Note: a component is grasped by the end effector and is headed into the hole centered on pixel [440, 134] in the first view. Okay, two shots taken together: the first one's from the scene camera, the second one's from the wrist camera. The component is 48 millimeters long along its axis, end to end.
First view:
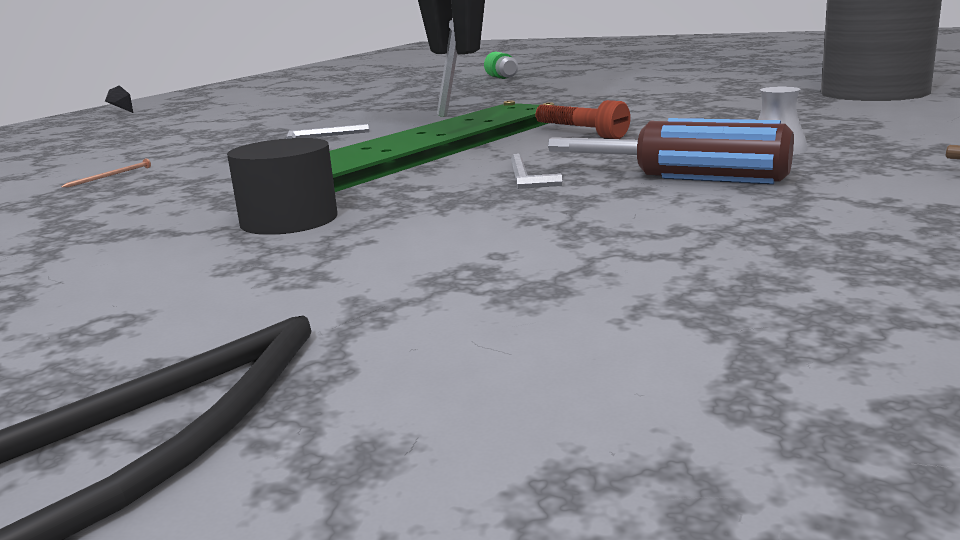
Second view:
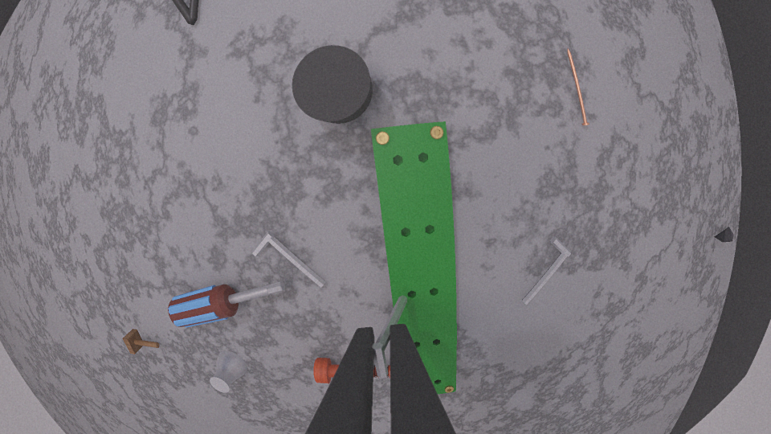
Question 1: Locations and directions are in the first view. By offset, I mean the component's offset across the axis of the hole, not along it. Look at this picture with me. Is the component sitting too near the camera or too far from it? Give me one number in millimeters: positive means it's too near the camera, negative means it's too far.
+6.7 mm
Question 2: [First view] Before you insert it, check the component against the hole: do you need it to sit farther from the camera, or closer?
Farther
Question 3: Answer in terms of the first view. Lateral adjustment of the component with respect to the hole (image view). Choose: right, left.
Left
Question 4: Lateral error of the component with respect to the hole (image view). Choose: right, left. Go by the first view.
Right
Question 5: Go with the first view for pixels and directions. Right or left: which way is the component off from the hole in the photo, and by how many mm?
Right, 1.3 mm
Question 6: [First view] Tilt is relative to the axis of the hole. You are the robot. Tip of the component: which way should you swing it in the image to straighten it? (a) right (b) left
a
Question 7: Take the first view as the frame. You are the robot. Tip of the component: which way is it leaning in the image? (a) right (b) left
b
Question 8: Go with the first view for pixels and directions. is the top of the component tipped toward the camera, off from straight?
yes
